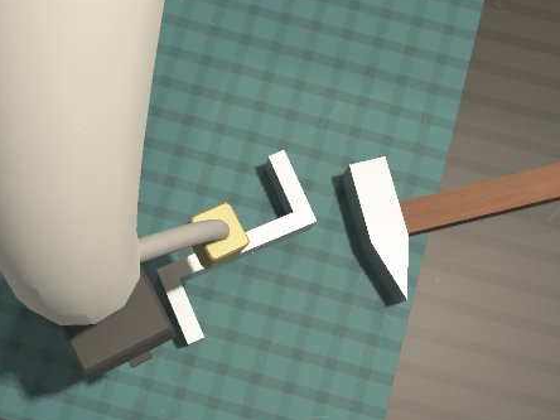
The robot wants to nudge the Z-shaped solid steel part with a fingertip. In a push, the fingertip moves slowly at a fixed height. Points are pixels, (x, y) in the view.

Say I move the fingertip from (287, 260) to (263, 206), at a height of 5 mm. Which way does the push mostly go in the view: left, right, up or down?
up

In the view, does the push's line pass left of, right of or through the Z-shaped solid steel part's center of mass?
Right of it

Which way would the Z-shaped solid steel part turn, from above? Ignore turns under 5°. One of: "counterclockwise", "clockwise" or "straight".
counterclockwise
